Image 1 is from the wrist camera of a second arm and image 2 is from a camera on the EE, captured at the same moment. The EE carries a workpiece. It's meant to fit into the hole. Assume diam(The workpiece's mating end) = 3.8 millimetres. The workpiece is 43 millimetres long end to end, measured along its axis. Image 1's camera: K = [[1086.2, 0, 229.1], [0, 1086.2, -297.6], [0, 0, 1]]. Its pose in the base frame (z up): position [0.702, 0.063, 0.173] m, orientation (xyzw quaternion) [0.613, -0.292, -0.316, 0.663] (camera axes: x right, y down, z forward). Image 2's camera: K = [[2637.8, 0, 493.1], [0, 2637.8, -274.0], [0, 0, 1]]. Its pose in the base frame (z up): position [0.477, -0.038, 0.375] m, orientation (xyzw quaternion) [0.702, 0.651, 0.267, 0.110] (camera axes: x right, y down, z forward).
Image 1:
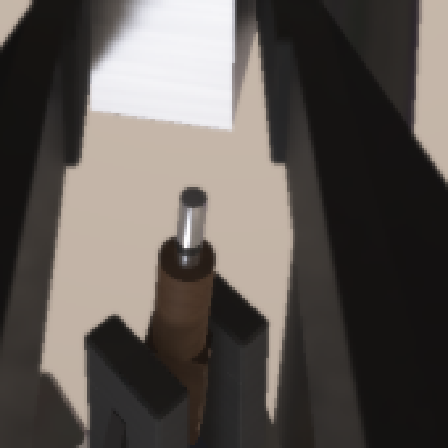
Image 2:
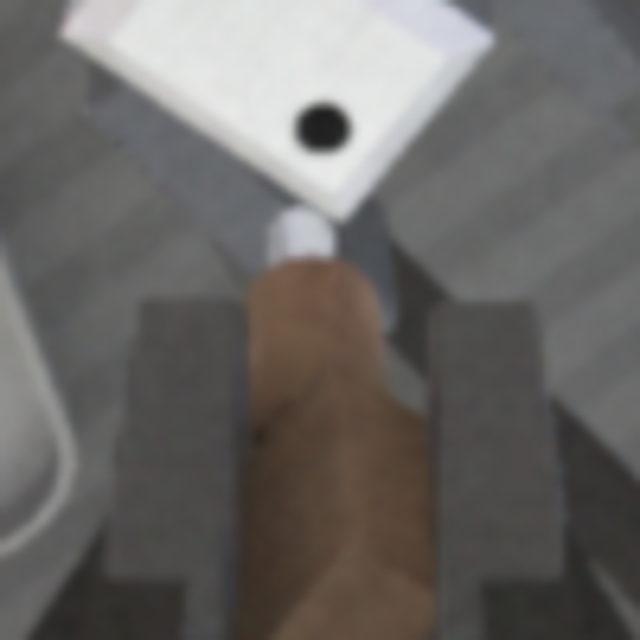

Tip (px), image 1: (193, 197)
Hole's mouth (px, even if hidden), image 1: (193, 104)
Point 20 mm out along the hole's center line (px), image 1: (192, 221)
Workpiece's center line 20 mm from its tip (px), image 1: (182, 306)
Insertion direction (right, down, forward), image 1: [0.01, -0.93, -0.37]
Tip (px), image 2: (300, 235)
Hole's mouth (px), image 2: (322, 128)
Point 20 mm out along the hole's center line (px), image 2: (317, 273)
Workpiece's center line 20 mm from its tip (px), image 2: (318, 397)
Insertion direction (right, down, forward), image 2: [-0.05, -0.30, 0.95]
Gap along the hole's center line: 17 mm
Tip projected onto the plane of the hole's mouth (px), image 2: (306, 114)
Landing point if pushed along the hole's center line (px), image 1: (194, 96)
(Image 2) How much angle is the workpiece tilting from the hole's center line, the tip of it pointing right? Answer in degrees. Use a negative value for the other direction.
-4
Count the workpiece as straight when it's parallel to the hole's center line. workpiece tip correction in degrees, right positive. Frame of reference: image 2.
4
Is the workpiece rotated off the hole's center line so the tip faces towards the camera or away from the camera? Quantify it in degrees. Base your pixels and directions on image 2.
2° away
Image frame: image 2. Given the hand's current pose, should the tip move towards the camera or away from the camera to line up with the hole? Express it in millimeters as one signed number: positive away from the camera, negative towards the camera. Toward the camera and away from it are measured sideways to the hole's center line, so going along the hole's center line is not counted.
+1
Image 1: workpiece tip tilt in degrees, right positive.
5
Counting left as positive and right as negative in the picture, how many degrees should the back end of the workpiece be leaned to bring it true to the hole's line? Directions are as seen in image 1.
-5°
